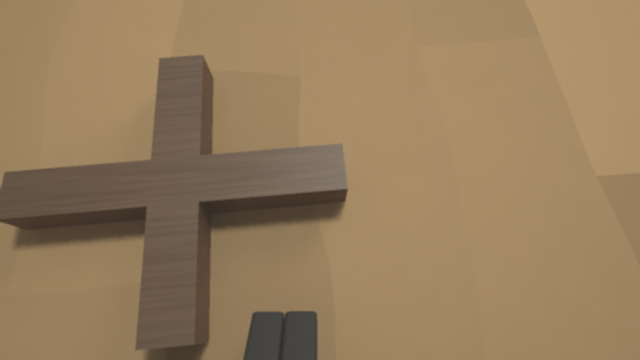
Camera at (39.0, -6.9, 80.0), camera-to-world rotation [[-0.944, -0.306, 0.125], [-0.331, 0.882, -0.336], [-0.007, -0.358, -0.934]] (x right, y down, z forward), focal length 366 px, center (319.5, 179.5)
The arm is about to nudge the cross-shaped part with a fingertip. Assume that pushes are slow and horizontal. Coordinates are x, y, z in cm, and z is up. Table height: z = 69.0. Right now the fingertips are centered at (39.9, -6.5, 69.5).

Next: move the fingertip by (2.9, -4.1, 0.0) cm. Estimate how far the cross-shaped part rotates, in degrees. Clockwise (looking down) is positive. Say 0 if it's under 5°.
-19
